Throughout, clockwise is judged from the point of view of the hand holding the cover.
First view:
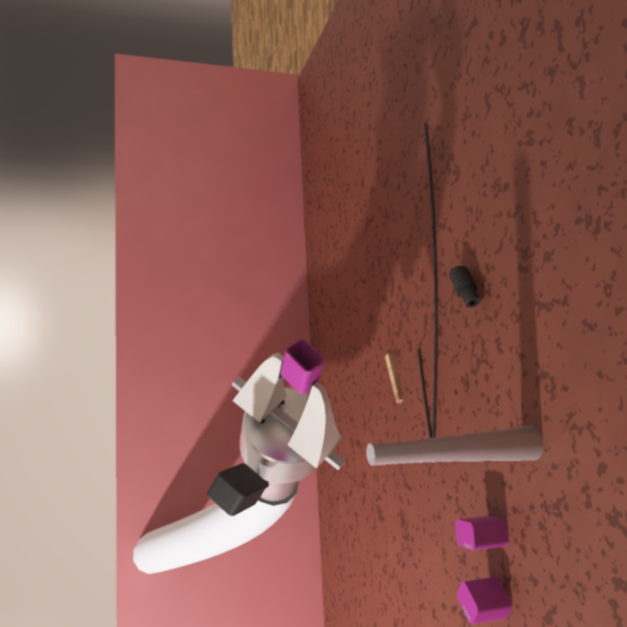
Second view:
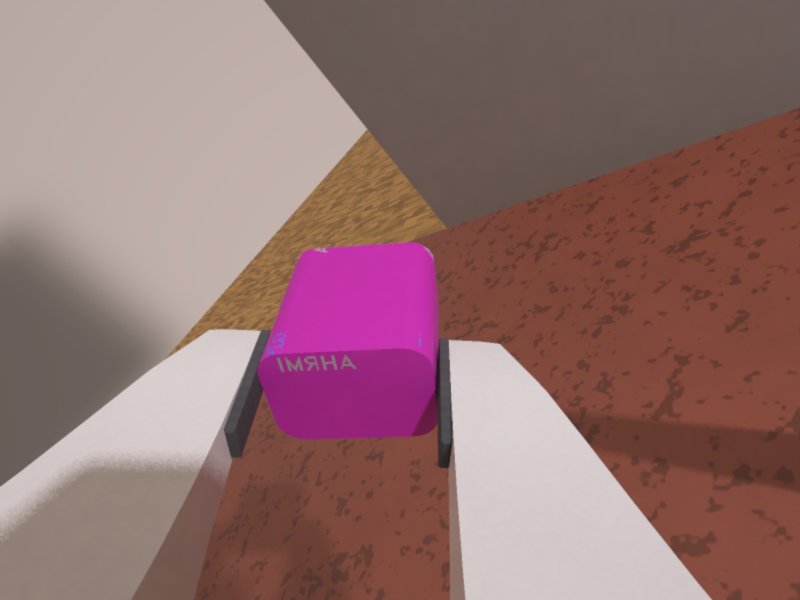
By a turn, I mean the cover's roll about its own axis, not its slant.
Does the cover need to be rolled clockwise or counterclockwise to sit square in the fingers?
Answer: clockwise
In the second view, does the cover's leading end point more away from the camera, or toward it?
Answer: away
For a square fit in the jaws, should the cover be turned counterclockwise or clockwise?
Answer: clockwise
